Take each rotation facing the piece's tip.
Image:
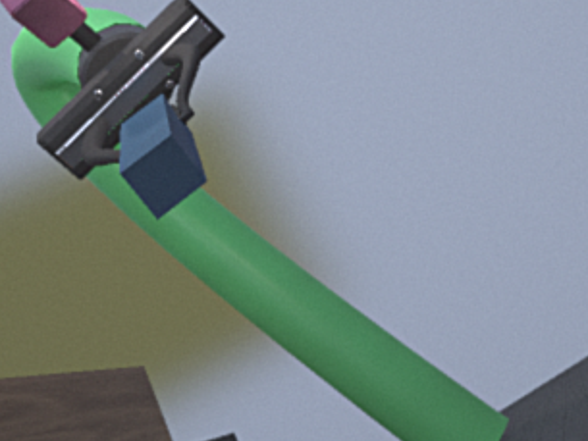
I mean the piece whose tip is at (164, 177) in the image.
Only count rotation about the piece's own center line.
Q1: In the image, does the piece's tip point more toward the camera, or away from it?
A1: Toward

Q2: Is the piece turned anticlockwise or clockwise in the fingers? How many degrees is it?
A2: 8 deg clockwise

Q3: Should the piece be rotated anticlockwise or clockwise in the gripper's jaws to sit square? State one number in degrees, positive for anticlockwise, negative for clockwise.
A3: +8
